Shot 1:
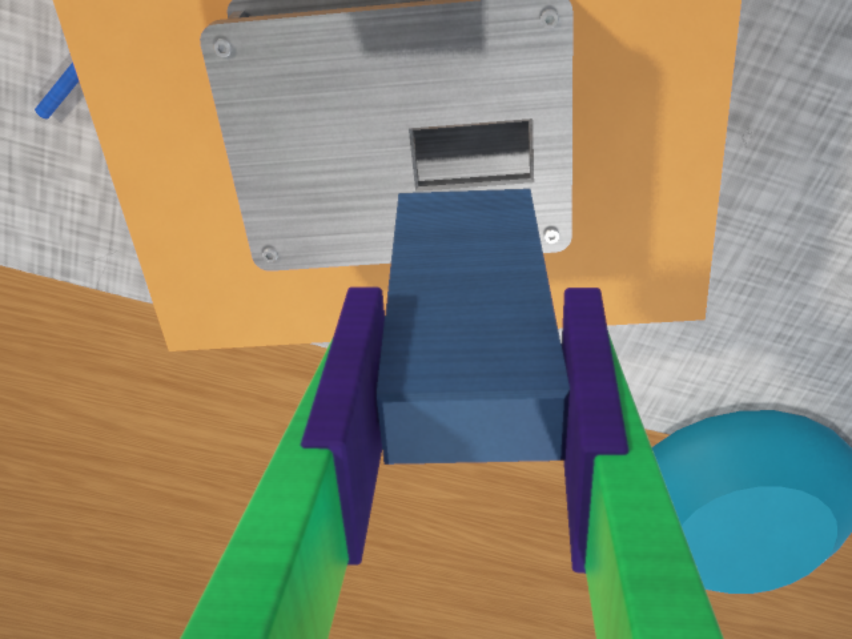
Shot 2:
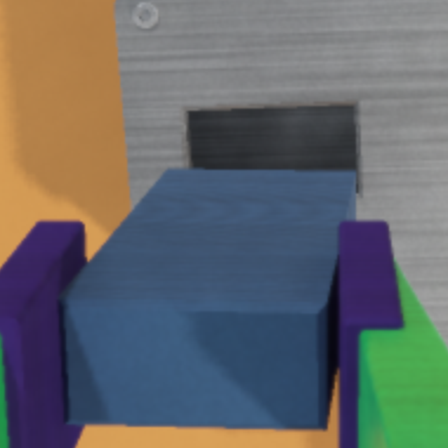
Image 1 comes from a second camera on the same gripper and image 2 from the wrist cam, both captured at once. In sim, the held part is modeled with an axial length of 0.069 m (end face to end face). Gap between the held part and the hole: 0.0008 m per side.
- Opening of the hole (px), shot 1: x=472, y=155
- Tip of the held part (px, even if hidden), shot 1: x=464, y=218
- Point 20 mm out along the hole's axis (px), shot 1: x=473, y=188
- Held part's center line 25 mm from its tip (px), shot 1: x=467, y=278
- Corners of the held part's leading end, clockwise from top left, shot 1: x=403, y=195, x=525, y=190, x=524, y=241, x=406, y=245
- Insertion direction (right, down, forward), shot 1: [0.03, -0.56, 0.83]
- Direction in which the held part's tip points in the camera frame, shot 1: [0.02, -0.56, 0.83]
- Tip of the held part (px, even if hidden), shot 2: x=262, y=215
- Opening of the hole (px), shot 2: x=271, y=153
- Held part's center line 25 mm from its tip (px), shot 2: x=242, y=258
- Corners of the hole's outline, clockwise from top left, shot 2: x=183, y=111, x=354, y=105, x=358, y=194, x=190, y=199
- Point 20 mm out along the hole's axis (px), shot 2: x=260, y=177
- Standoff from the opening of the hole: 38.8 mm
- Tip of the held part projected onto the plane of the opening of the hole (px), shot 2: x=284, y=162
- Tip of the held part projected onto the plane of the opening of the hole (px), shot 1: x=463, y=150

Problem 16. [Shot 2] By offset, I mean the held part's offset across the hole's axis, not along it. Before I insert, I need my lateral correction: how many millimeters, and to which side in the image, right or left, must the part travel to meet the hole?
2.2 mm, left

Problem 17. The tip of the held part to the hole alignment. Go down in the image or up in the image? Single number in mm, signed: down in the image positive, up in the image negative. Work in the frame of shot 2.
-1.7

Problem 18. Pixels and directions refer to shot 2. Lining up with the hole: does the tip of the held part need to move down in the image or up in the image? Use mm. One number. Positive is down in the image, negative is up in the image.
-1.7

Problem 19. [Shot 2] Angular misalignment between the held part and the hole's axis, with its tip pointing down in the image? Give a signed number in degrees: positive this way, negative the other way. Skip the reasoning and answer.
0

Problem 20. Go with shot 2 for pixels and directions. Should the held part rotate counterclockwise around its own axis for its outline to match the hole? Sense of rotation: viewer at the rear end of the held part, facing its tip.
Yes

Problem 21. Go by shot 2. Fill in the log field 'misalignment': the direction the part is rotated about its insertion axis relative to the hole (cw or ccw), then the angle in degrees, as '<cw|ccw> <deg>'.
cw 3
